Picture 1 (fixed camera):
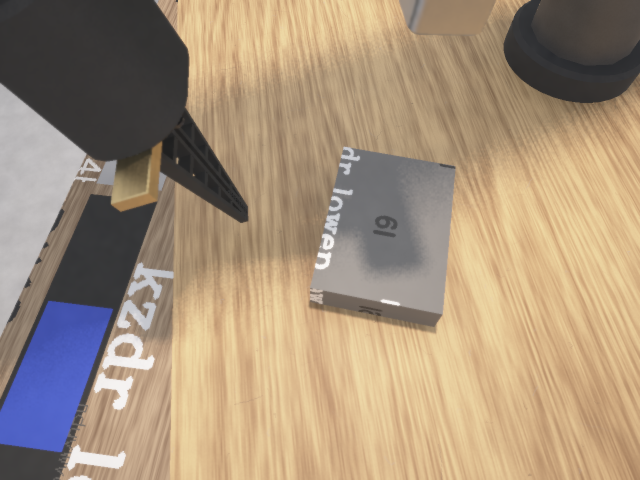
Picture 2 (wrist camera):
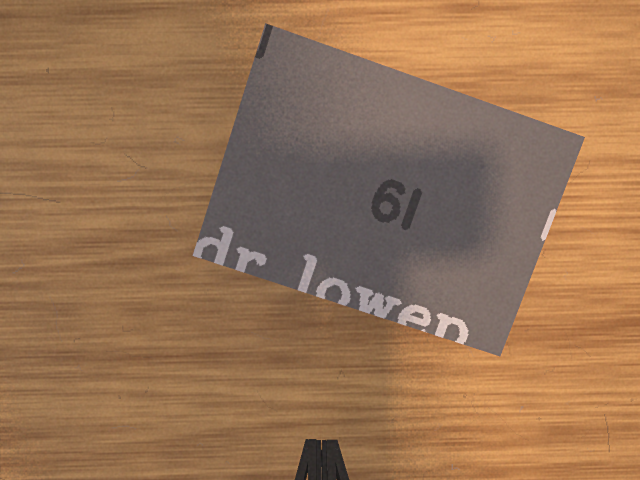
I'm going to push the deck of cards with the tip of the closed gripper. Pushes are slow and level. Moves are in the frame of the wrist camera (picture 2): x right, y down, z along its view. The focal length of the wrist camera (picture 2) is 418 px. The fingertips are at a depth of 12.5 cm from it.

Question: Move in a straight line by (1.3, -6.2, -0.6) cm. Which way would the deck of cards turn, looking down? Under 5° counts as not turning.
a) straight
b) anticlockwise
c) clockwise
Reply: a

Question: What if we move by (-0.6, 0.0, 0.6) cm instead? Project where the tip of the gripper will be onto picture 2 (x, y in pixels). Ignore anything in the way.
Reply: (300, 435)

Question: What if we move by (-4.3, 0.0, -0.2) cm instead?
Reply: (175, 447)

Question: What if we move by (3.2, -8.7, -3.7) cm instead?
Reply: (473, 116)
